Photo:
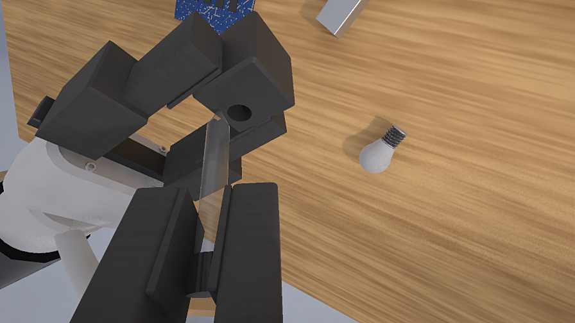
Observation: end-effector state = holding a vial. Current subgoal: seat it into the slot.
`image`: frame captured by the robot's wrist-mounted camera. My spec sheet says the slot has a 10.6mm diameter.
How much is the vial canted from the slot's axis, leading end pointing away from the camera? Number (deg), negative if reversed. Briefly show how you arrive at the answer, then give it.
Leading end at (219, 112)
50 mm back along its center line: (211, 227)
If it were straight, that would be at (205, 228)
The difference has a component of 1.5 px closer to the camera
At about 1.05 px/mm, that's 1.5 / 1.05 = 1.4 mm
Its tail end leans asin(1.4 / 50) = 2° that way, so its leading end points farther from the camera
Answer: 2
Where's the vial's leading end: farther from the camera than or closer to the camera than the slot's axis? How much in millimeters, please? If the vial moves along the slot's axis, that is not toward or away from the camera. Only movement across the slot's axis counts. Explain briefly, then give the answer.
Leading end at (219, 112), slot at (239, 113)
Gap along the axis ≈ 1.7 mm
Pushed straight in, it lands at (219, 109)
Its miss has a component of 0.8 px closer to the camera
Scale that way ≈ 1.62 px/mm
Offset = 0.8 / 1.62 = 0.5 mm
Answer: 0.5 mm closer
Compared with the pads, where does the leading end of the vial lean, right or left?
Left
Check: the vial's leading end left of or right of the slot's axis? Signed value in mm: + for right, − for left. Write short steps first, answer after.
Leading end at (219, 112), slot at (239, 113)
Gap along the axis ≈ 1.7 mm
Pushed straight in, it lands at (219, 109)
Its miss has a component of 20.1 px left
Scale that way ≈ 2.39 px/mm
Offset = 20.1 / 2.39 = 8.4 mm
Answer: -8.4
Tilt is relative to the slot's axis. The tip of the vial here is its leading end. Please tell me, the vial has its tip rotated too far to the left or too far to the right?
Too far to the left.
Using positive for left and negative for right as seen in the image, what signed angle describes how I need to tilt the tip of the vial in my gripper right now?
-2°
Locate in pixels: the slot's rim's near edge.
(240, 104)
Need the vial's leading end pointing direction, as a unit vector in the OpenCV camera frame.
[-0.10, -0.82, 0.56]
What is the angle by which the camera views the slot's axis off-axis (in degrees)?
47
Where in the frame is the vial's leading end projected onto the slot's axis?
(239, 116)
